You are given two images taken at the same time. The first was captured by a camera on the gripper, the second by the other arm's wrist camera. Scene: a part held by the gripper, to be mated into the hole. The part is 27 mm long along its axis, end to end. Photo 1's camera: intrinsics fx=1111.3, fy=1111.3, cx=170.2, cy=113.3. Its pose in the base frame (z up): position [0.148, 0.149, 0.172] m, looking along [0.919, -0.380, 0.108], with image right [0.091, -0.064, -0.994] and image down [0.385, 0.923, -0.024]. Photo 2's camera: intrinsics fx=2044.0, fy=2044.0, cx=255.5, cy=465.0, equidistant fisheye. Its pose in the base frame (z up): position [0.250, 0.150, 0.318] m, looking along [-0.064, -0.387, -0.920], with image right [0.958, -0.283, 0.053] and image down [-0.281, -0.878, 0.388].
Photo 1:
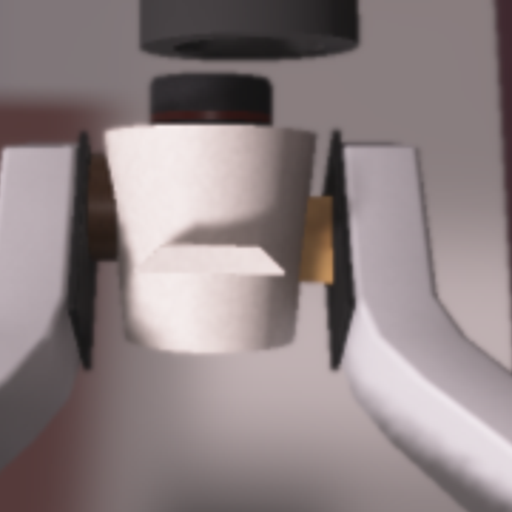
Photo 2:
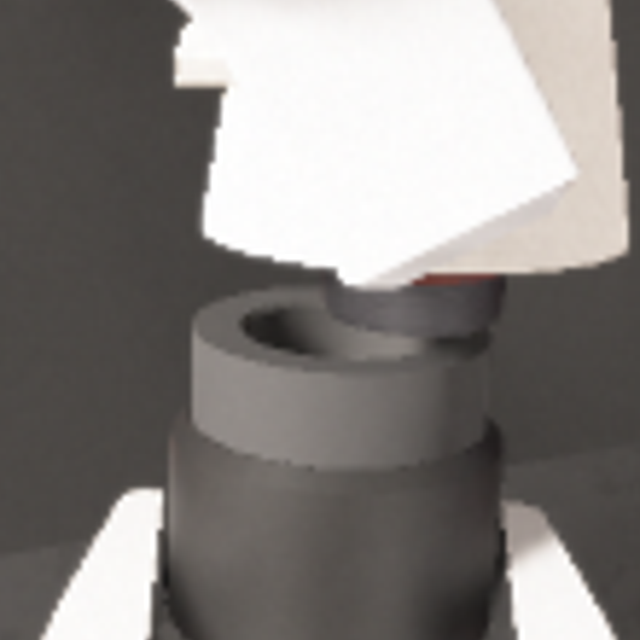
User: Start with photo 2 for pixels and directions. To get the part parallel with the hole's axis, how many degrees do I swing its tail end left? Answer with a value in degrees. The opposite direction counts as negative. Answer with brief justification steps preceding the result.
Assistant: Tip at (413,310)
10 mm back along its center line: (419,174)
If it were straight, that would be at (420,174)
The difference has a component of 1.2 px left
At about 14.26 px/mm, that's 1.2 / 14.26 = 0.1 mm
Its tail end leans asin(0.1 / 10) = 1° that way, so its tip points right
Answer: -1
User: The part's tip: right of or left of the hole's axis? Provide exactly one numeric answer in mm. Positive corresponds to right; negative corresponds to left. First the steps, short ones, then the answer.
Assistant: Tip at (413,310), hole at (342,327)
Gap along the axis ≈ 2.6 mm
Pushed straight in, it lands at (411,345)
Its miss has a component of 69.1 px right
Scale that way ≈ 13.74 px/mm
Offset = 69.1 / 13.74 = 5.0 mm
Answer: +5.0
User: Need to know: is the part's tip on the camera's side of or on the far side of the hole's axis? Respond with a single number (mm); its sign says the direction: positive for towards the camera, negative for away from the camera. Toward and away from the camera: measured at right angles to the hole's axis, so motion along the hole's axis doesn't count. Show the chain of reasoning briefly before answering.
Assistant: Photo 2: tip at (413,310), hole at (342,327)
Photo 1: tip at (210,79), hole at (248,48)
Let g be the gap along the axis, d the offset away from photo 2's camera, and s the offset to the right in photo 2
s ≈ 5.0 mm
In photo 2 it looks 1.5 mm out along the axis: 0.96 g + 0.29 d - 0.01 s = 1.5
In photo 1 it looks -4.0 mm across the axis (right is positive): 1.0 d - 0.09 s = -4.0
Solving: g = 2.7 mm, d = -3.6 mm
Answer: +3.6
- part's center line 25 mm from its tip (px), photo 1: (209,319)
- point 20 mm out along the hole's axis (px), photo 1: (250,247)
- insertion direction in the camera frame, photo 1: [0.00, -1.00, 0.07]
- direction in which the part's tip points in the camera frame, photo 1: [0.01, -1.00, 0.08]
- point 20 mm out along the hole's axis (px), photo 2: (355,59)
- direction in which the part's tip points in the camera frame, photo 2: [-0.02, 0.93, 0.36]
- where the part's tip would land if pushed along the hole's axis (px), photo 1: (210,54)
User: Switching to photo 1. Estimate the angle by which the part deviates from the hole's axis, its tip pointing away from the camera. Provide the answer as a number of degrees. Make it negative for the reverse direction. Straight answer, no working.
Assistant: +1
